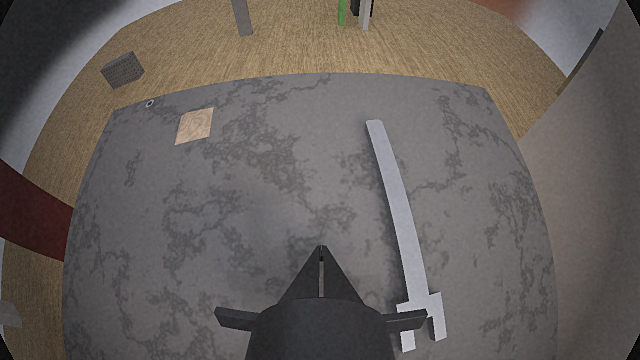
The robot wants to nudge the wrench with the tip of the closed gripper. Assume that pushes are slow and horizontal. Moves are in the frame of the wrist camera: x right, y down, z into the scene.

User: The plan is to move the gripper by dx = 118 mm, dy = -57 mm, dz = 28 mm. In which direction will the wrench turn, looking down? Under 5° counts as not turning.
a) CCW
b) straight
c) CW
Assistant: c

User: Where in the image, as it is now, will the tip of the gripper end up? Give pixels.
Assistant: (435, 179)

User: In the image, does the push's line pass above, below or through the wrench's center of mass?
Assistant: Above it

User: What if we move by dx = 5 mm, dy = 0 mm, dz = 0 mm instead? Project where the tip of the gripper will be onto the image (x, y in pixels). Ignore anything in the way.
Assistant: (327, 247)

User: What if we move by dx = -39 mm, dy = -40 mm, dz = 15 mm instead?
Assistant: (277, 198)
